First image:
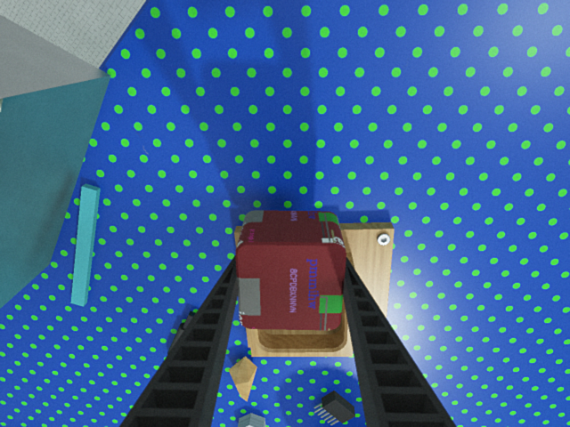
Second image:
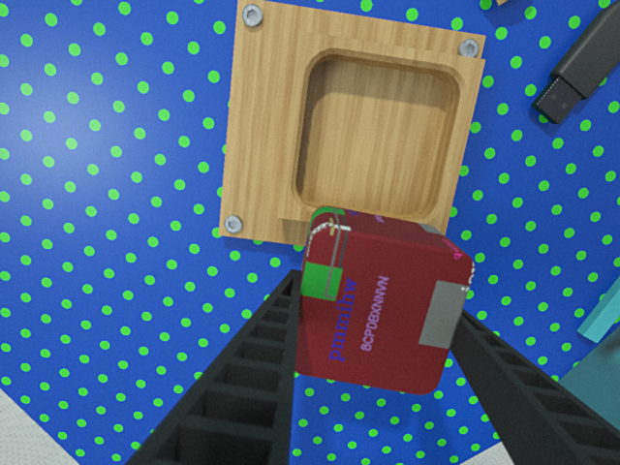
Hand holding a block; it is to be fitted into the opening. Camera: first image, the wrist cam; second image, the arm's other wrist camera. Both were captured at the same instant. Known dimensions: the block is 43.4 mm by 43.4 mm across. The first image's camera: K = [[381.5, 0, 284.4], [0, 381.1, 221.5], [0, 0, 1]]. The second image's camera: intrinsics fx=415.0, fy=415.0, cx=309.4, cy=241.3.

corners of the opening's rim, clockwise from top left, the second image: [312, 49], [467, 73], [433, 224], [292, 205]
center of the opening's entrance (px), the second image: [376, 142]
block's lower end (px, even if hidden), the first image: [290, 251]
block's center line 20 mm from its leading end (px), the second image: [372, 299]
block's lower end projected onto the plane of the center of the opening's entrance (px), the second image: [362, 271]
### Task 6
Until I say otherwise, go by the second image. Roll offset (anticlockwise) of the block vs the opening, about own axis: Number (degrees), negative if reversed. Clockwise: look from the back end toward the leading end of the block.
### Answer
-3.0
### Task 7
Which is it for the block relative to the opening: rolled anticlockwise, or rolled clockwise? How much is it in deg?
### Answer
clockwise, 3.0°
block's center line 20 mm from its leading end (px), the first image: [290, 274]
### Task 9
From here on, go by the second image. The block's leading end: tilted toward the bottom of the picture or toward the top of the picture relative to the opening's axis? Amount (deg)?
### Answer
up, 0.2°
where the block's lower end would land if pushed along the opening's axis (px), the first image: [291, 246]
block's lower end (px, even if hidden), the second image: [364, 276]
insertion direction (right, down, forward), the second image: [-0.02, -0.26, 0.96]
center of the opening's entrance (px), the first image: [300, 317]
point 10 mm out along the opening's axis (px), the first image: [299, 329]
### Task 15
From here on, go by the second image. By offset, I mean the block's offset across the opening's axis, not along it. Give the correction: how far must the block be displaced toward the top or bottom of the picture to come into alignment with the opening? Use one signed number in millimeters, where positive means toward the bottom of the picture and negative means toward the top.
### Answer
-44 mm
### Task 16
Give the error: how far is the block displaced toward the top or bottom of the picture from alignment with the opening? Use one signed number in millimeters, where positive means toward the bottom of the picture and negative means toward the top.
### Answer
+44 mm
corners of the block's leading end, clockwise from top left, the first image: [246, 211], [336, 212], [331, 287], [249, 286]
